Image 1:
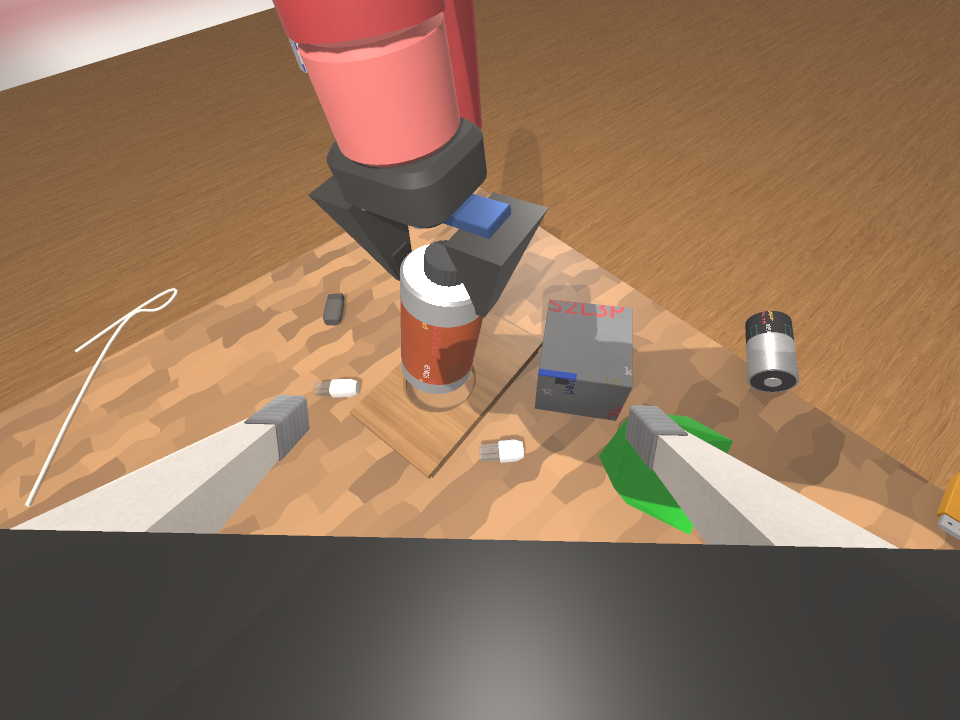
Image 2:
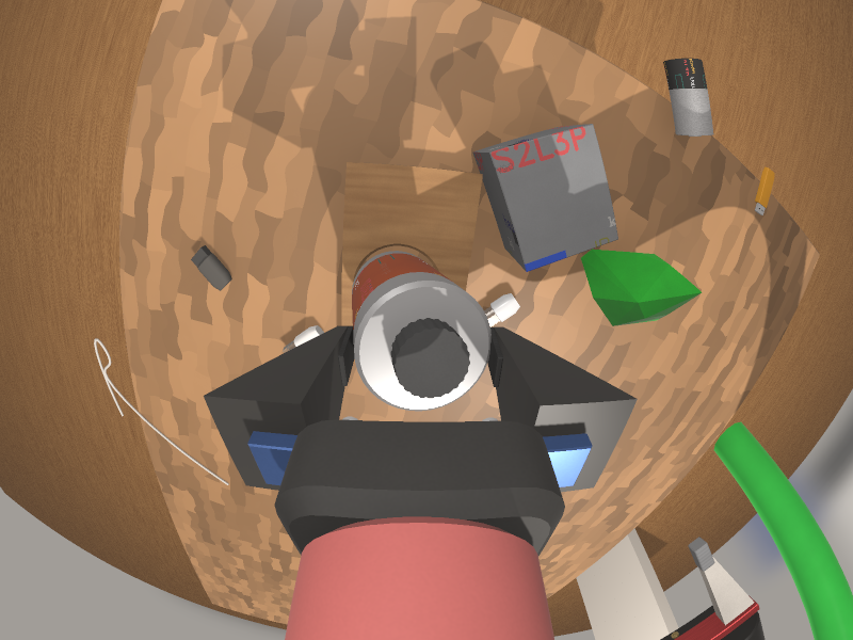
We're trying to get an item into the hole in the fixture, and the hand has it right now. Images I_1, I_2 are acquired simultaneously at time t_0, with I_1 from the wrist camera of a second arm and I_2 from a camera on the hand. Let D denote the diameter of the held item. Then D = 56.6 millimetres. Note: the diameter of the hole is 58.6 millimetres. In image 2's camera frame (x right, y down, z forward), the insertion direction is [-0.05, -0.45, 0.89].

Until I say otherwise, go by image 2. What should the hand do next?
Swing the item's tail end 8° left and 10° to the far side, pivoting on its leading end. Move the item 1.4 mm right and 2.2 mm to the far side. Then guide it straight in.
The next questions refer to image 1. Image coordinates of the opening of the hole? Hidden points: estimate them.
(439, 379)
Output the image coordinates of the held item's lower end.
(436, 365)
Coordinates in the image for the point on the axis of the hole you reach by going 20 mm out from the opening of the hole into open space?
(435, 366)
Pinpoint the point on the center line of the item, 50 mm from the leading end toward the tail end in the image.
(440, 325)
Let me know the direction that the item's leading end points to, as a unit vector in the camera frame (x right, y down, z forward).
[-0.15, 0.59, 0.80]
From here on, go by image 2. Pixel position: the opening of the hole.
(397, 286)
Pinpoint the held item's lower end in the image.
(394, 293)
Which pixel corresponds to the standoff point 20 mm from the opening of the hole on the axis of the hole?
(396, 298)
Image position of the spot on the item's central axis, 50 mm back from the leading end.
(406, 314)
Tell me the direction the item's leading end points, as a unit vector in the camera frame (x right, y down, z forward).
[-0.21, -0.30, 0.93]
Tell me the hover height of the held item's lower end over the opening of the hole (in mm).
17.4 mm
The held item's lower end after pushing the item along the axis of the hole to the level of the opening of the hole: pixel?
(395, 283)
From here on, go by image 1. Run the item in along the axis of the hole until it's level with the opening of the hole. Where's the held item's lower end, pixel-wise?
(439, 376)
